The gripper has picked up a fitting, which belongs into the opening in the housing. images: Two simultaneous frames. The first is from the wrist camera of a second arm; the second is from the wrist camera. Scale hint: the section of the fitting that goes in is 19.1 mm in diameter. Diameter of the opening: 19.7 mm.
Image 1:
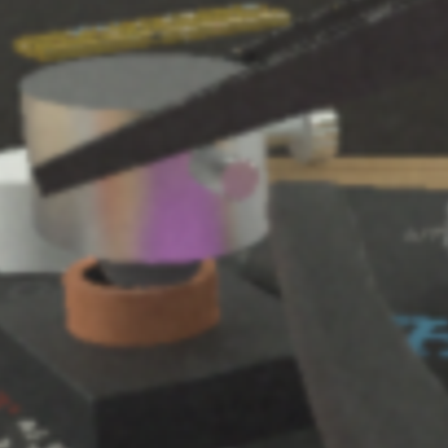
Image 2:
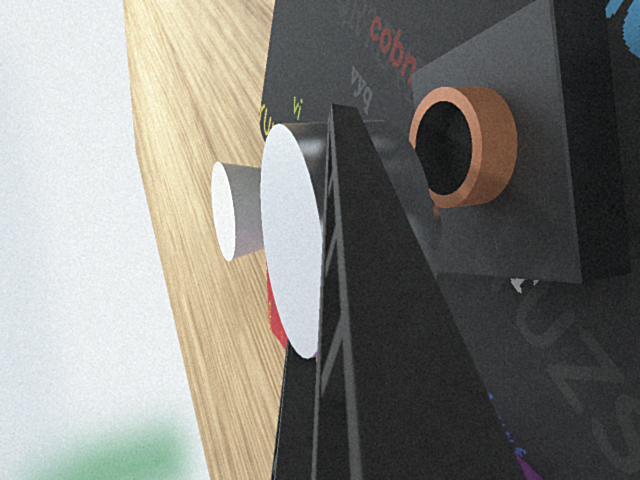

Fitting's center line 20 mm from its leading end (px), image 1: (144, 149)

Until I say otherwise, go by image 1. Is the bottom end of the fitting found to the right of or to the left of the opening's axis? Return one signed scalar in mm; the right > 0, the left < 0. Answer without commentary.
2

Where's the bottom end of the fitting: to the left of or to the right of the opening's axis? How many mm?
2 mm right
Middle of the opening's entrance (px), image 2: (441, 148)

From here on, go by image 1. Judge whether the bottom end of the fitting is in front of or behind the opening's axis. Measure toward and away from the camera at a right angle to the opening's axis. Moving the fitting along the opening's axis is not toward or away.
In front
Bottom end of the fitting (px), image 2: (421, 224)
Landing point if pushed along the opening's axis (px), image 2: (437, 222)

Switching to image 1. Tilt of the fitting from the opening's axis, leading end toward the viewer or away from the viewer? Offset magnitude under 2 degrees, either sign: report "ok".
ok
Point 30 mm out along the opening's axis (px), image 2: (309, 157)
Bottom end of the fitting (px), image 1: (153, 274)
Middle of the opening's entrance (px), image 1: (140, 269)
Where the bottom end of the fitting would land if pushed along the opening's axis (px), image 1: (155, 299)

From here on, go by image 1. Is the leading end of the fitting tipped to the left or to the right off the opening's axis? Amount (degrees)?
0 degrees
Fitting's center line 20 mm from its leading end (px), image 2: (338, 235)

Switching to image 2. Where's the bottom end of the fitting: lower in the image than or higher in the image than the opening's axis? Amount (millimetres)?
16 mm lower

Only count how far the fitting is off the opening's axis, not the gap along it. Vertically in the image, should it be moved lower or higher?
Higher

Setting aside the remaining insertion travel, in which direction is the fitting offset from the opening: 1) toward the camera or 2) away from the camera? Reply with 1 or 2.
2

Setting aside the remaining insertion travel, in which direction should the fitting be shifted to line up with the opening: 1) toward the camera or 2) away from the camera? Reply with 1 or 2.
1
